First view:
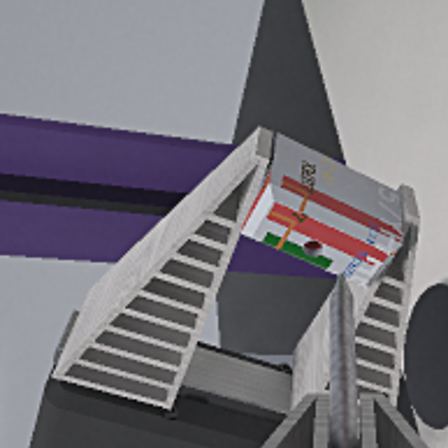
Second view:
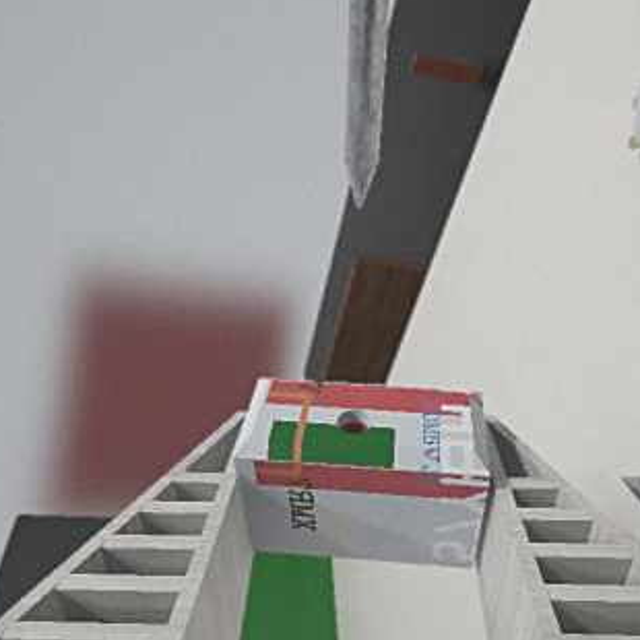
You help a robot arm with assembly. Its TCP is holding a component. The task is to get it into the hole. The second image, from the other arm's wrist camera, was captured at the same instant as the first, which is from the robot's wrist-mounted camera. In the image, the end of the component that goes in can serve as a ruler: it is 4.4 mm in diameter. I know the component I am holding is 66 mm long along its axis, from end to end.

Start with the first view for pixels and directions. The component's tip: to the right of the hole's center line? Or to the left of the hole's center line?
right
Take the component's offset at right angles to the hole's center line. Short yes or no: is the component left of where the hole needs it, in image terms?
No
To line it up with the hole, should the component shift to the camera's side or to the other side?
the other side
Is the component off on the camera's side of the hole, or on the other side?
the camera's side
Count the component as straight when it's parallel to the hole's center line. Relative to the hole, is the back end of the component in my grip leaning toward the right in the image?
Yes
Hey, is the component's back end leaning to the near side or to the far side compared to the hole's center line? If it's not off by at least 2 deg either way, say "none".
far side
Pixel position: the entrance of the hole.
(313, 248)
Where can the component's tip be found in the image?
(341, 273)
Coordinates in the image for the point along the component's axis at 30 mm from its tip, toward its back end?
(343, 404)
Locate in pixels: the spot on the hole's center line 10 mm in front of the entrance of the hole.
(310, 276)
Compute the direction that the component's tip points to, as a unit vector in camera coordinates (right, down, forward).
[0.00, -0.74, 0.68]
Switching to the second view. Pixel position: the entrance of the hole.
(354, 421)
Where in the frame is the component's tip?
(359, 206)
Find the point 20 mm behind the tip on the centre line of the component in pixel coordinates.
(366, 49)
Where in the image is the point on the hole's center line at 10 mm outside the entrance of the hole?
(353, 367)
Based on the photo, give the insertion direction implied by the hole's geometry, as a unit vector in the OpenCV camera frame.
[0.01, 0.80, 0.60]
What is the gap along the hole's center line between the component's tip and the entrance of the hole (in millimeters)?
25.1 mm
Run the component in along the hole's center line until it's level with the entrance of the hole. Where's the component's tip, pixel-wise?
(359, 351)
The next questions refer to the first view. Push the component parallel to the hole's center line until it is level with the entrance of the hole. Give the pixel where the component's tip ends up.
(343, 198)
